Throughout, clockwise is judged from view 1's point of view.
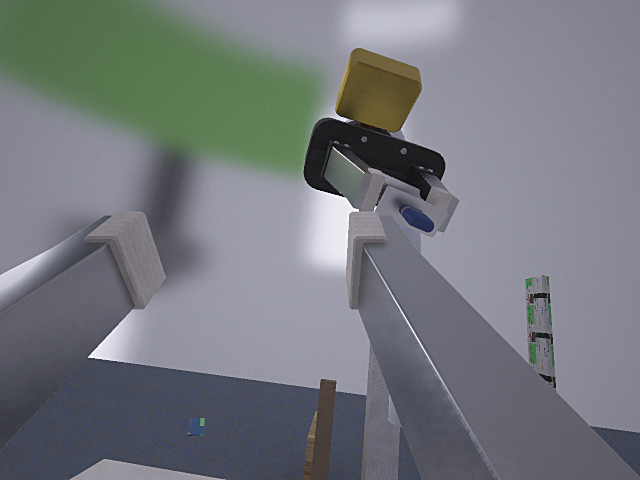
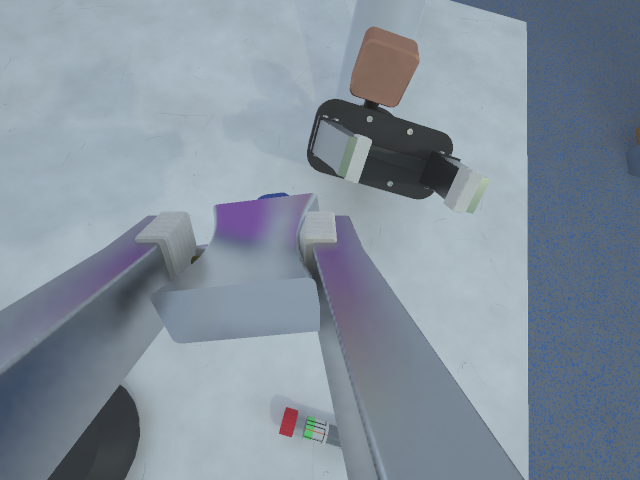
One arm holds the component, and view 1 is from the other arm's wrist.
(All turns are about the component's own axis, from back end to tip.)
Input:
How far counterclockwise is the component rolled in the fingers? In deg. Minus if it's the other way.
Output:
-7.4
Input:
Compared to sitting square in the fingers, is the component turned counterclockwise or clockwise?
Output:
clockwise
